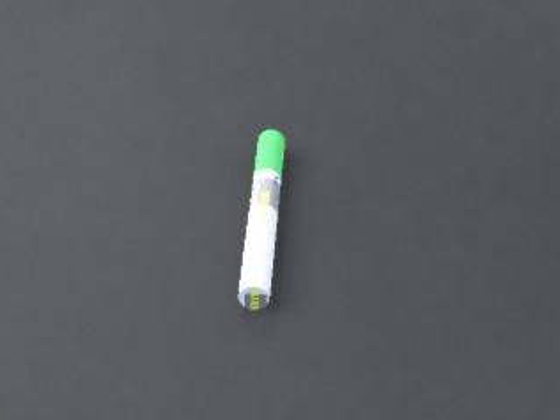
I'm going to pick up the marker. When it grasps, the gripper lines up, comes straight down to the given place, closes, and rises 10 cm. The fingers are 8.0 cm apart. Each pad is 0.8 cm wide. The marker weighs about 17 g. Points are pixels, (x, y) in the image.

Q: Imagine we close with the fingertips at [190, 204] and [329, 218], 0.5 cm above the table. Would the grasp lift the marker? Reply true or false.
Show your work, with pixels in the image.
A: Way in: clear.
The fingers overlap it by 1.1 cm from their tips.
Width at the pads: 1.6 cm
Once gripped, the pads press on it head-on.
Weight: about 17 g
Center of mass: [263, 211], 0.3 cm horizontally from the middle of where it's gripped
The pads can hold that.
Answer: true
